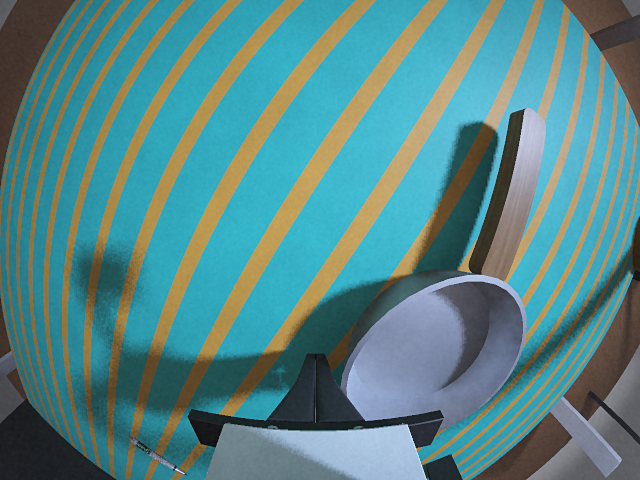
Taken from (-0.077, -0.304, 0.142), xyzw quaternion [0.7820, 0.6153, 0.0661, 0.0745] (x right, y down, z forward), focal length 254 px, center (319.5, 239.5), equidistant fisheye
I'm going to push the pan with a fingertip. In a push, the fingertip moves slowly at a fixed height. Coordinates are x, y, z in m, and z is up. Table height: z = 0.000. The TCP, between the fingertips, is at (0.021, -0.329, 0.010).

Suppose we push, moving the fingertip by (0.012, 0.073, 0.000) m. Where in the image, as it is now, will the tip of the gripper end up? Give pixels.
(427, 342)

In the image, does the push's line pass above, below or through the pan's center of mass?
Through it

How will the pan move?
It slides along with almost no turn.

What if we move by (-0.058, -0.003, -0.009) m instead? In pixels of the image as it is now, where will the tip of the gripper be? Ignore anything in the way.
(286, 269)

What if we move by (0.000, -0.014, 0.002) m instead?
(295, 361)

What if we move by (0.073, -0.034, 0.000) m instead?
(296, 427)

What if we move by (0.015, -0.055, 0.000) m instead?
(244, 382)

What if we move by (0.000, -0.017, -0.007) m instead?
(291, 353)
